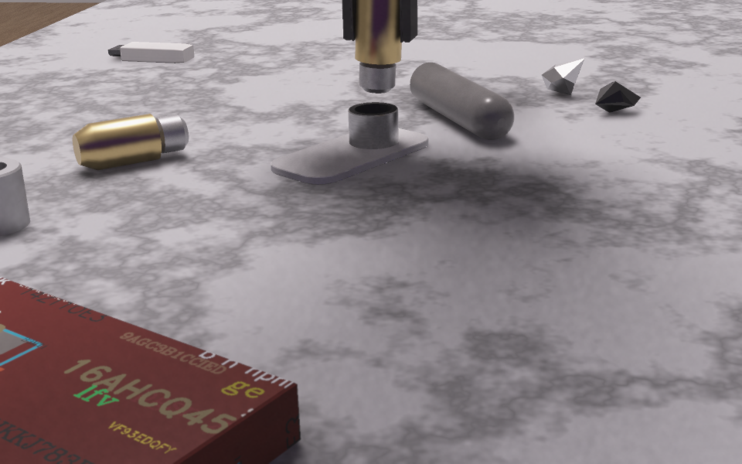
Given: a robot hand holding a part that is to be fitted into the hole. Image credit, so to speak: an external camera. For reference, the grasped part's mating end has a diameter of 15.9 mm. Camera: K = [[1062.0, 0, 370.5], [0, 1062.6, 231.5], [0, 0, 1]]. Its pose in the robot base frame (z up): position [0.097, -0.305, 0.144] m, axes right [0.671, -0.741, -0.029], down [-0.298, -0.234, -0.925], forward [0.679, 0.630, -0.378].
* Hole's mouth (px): (373, 108)
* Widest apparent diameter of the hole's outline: 37 px
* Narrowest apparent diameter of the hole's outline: 10 px
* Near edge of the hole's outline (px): (373, 113)
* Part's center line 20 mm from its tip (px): (378, 44)
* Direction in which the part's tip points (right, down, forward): [-0.04, 0.92, 0.39]
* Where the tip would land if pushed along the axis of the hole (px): (377, 105)
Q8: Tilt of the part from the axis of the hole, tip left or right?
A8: Left
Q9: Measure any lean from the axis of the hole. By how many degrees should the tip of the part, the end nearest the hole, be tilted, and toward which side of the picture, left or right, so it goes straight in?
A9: 4° to the right
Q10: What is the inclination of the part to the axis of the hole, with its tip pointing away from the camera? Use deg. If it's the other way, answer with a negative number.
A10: 1
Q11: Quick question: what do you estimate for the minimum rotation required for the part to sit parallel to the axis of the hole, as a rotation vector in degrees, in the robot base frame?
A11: [-3, -2, 0]
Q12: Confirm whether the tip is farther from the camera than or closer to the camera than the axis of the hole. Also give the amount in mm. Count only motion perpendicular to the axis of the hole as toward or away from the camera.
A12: 5 mm farther
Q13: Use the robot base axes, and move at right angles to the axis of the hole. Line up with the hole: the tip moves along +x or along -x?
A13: -x
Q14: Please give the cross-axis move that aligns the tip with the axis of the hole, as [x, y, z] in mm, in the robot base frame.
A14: [-5.0, -2.0, 0.0]
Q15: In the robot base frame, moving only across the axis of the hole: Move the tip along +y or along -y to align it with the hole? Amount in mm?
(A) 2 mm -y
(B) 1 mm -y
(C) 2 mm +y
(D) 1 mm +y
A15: A
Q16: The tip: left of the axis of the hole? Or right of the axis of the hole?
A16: Right
